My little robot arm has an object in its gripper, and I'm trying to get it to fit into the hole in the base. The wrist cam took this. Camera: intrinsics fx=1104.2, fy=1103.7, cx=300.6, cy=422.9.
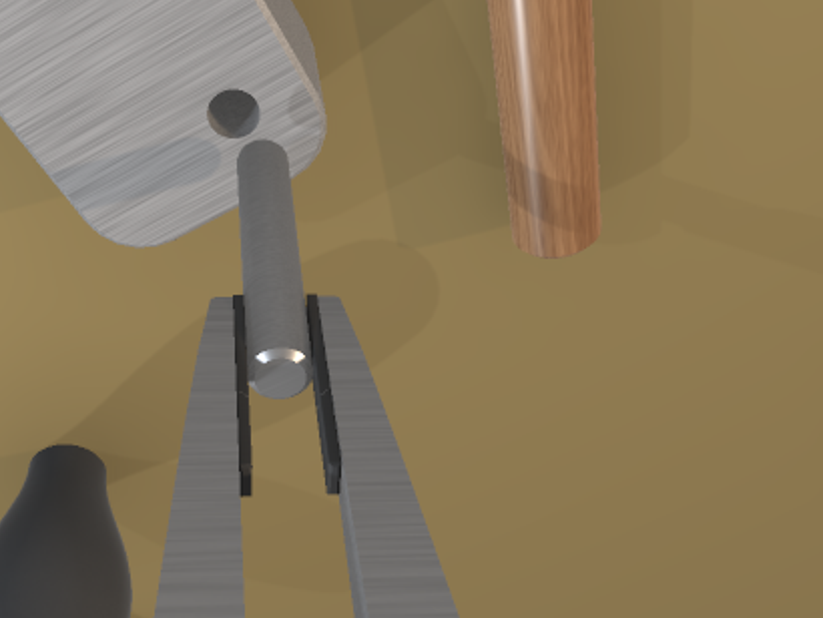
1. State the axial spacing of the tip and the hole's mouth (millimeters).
6.4
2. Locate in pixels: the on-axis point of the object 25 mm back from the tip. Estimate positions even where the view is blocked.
(268, 239)
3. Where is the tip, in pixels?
(262, 160)
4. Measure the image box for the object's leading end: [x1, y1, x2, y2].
[242, 142, 282, 178]
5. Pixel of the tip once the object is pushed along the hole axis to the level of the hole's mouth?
(260, 142)
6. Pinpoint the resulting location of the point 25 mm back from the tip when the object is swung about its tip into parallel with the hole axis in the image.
(268, 239)
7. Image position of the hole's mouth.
(233, 114)
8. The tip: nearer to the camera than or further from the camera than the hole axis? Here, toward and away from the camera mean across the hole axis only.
Further
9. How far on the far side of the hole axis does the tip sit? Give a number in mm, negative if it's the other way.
5.7
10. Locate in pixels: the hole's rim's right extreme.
(260, 112)
